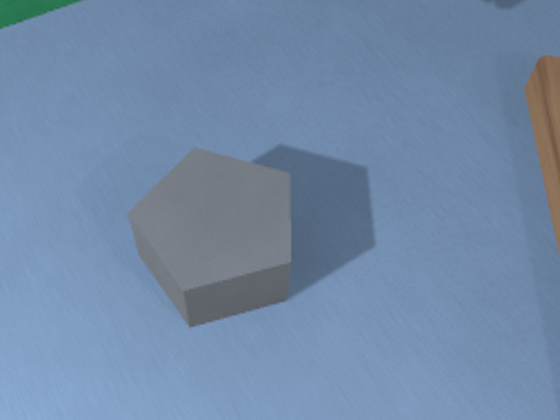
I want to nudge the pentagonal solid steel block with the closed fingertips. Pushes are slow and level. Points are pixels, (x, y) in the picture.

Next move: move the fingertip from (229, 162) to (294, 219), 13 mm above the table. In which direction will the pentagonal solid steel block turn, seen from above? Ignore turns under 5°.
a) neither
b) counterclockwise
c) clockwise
c
